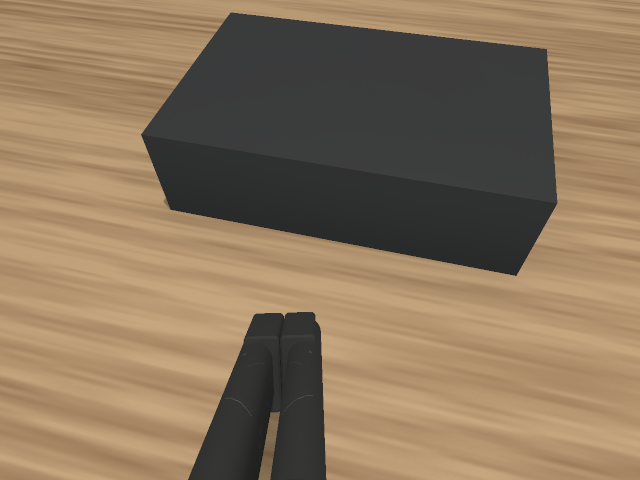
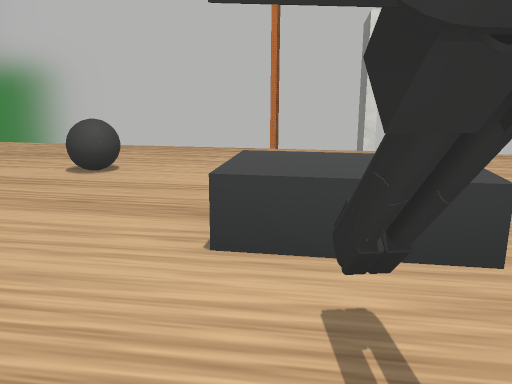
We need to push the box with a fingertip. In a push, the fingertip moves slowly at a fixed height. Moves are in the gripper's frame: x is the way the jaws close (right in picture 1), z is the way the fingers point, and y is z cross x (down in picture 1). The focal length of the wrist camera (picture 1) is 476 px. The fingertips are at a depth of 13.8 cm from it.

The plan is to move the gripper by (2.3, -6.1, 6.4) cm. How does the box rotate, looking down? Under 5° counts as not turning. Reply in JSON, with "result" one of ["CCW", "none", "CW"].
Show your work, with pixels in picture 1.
The push goes from (285, 345) to (346, 142).
In picture 1, it goes mostly up.
The center of mass is at (357, 129). Projected to the push's height, it's at (358, 114).
The push's line passes through the center of mass.
Pushing up, through the center of mass, slides it with almost no turn.
Answer: {"result": "none"}

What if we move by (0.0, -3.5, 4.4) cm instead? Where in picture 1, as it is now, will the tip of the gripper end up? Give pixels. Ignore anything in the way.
(289, 212)

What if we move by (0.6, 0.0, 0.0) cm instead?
(308, 345)

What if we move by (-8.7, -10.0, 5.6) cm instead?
(50, 39)
